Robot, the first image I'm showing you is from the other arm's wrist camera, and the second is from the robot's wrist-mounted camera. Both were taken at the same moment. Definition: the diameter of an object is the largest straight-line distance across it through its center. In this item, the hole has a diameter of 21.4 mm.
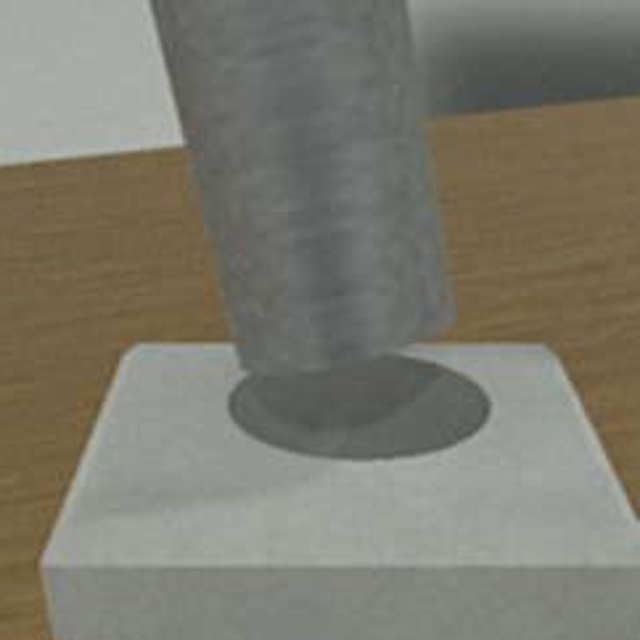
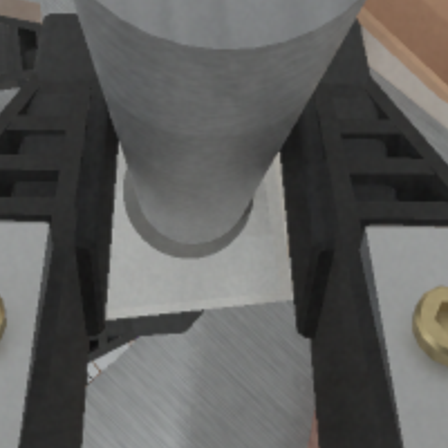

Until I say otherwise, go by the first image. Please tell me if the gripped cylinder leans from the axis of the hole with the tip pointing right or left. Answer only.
Right
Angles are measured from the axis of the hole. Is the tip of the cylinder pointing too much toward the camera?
Yes
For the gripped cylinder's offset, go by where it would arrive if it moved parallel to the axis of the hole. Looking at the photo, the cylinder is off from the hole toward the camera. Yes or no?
No
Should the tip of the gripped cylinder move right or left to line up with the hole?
Right
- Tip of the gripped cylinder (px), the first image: x=346, y=340
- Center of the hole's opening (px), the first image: x=358, y=401
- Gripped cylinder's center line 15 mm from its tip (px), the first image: x=305, y=135
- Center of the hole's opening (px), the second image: x=187, y=191
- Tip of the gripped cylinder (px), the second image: x=192, y=185
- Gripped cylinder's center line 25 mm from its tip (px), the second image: x=195, y=157
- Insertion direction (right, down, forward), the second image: [0.15, 0.10, 0.98]
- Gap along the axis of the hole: 4.4 mm
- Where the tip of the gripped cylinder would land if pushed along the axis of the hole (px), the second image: x=196, y=183
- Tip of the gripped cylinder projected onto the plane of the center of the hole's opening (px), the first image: x=345, y=392
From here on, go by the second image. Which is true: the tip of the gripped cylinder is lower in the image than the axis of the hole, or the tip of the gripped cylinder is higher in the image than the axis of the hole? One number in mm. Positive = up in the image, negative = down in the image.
+1.2
